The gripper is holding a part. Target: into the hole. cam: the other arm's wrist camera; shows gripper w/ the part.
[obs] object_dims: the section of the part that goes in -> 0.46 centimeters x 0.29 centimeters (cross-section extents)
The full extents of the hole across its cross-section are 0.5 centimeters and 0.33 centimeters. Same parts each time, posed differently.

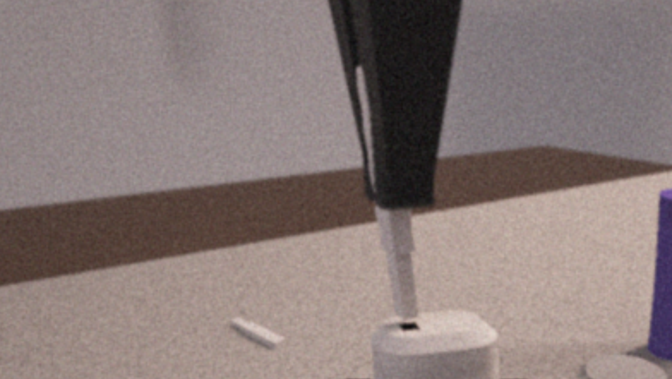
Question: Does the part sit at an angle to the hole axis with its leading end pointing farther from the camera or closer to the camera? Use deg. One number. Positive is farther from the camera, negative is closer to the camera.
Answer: +4

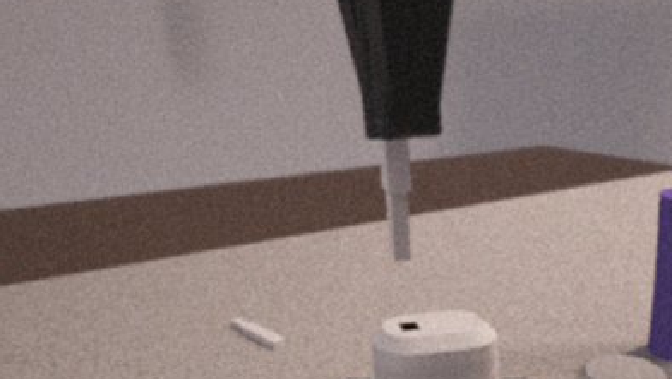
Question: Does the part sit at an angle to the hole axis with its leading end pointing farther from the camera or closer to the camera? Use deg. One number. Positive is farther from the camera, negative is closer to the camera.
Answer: +10

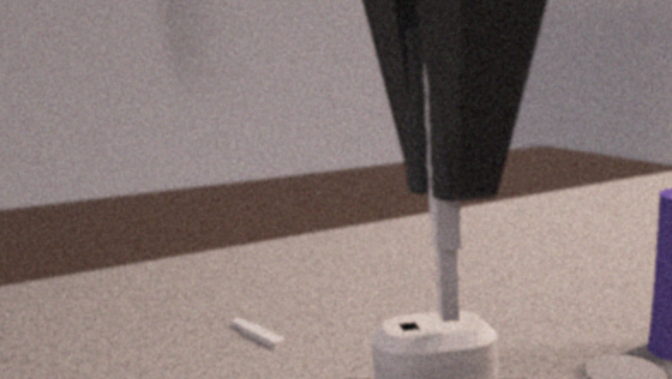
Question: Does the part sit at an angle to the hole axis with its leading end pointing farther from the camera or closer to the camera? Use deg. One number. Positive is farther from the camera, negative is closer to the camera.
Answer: 0
